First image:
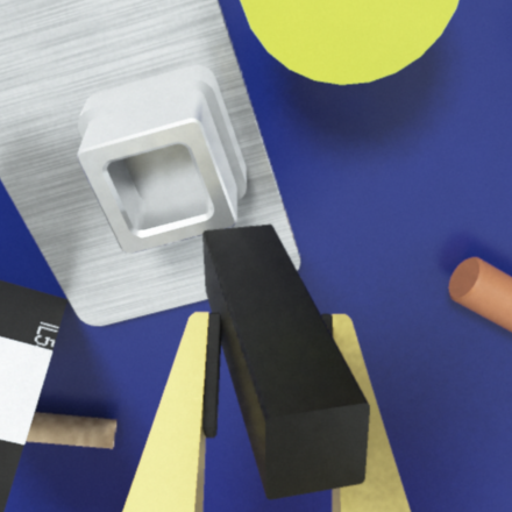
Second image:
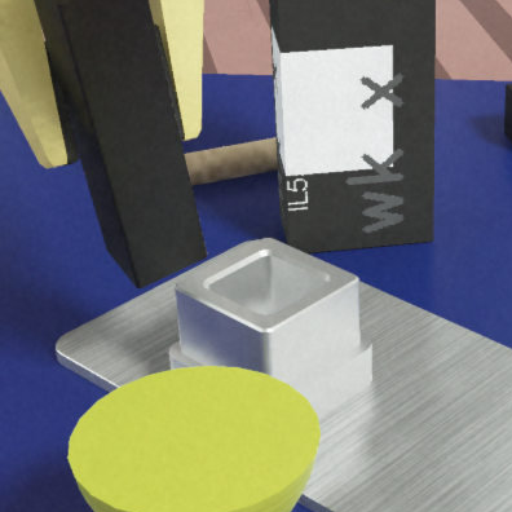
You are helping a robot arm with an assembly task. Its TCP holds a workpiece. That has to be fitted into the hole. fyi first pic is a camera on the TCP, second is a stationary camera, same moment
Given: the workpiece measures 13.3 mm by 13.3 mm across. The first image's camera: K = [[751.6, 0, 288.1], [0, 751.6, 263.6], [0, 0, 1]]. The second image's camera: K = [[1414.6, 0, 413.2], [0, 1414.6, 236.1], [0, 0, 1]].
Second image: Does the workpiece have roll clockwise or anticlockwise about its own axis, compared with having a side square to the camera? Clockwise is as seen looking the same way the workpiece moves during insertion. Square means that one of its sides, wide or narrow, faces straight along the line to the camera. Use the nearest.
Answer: anticlockwise
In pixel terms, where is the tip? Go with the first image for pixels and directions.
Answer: [239, 259]
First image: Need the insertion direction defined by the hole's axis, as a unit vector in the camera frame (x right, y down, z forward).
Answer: [-0.06, -0.57, 0.82]
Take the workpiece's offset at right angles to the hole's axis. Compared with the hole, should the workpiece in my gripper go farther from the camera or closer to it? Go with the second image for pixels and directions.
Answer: It should go closer to the camera.
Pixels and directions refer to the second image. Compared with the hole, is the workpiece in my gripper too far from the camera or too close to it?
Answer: It's too far from the camera.
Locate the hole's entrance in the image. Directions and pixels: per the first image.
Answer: [159, 190]
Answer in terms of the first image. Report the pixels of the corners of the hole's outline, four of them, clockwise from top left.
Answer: [103, 166], [184, 143], [212, 214], [135, 235]
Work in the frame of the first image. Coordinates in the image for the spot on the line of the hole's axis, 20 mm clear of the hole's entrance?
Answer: [149, 252]
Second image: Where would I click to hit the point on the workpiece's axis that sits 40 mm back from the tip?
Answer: [104, 54]
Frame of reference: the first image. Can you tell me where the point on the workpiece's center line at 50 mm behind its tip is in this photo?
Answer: [308, 430]
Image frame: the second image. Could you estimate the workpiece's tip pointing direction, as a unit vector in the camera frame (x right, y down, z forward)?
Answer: [0.08, 0.76, 0.65]
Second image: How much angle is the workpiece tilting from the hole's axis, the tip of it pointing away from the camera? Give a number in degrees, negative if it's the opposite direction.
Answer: 10.7
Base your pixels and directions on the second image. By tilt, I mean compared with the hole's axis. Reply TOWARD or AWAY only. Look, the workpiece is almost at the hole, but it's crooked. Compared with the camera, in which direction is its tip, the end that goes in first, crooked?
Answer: AWAY
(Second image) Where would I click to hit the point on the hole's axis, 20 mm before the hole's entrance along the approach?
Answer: [261, 175]
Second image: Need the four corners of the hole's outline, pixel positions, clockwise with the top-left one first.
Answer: [203, 283], [267, 249], [330, 278], [266, 314]
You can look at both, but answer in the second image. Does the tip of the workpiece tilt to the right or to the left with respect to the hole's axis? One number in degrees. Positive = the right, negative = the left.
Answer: 6.4
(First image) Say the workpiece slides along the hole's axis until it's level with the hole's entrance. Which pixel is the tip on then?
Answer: [239, 247]
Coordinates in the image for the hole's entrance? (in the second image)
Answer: [267, 280]
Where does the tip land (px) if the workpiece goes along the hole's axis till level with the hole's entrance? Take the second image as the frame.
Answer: [158, 272]
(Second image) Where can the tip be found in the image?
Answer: [156, 252]
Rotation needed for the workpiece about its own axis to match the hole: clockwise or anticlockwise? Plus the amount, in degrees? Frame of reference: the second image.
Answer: anticlockwise, 16.6°
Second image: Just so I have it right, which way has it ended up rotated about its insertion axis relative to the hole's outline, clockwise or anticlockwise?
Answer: Clockwise
